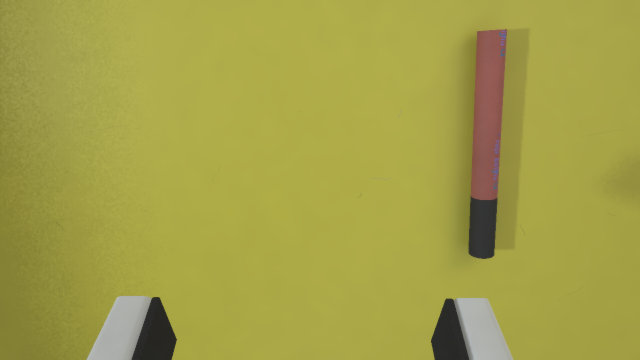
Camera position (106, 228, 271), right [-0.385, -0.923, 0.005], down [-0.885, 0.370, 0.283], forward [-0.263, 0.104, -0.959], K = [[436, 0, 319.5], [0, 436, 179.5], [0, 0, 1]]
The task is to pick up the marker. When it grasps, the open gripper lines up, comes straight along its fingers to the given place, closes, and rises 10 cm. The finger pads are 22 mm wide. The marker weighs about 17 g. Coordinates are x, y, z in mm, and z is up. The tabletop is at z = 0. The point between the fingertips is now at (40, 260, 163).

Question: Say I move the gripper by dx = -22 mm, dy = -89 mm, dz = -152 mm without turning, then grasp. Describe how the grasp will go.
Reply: It's held firmly, and lifts cleanly.

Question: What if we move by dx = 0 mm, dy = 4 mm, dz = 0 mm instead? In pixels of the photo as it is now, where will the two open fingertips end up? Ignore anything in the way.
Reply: (157, 323) and (424, 324)

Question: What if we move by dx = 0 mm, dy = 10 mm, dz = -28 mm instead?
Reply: (169, 281) and (388, 282)

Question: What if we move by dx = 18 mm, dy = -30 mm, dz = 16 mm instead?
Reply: (226, 254) and (555, 256)

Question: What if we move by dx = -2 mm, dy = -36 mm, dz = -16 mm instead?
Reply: (292, 252) and (536, 254)

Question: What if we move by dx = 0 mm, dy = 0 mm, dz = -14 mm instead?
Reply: (183, 292) and (425, 294)
